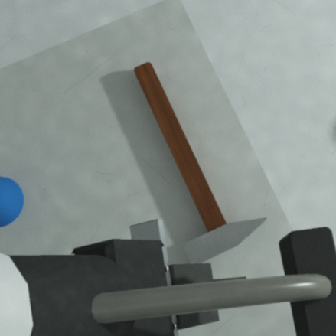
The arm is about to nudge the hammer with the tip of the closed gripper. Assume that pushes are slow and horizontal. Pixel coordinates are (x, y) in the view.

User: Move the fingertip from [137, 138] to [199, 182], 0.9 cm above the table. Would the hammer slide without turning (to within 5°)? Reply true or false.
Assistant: false
